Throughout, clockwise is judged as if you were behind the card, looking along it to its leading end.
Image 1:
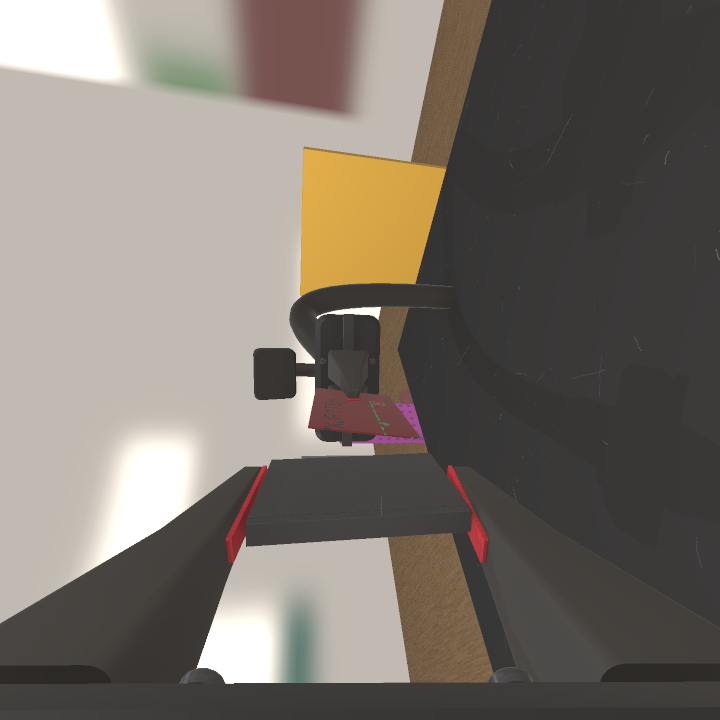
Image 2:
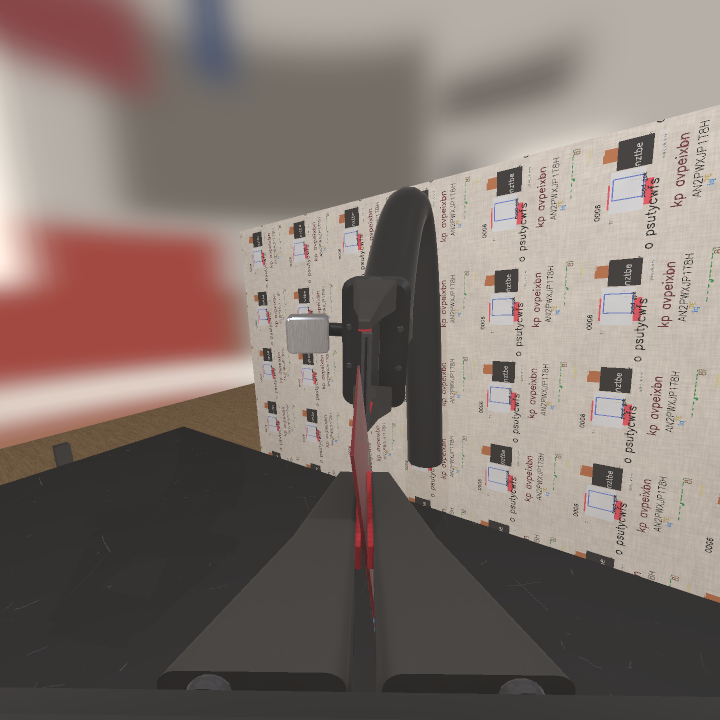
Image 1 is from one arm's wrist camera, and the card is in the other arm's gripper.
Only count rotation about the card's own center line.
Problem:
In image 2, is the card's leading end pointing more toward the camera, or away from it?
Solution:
Away

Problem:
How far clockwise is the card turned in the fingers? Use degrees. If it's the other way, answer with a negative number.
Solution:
-7
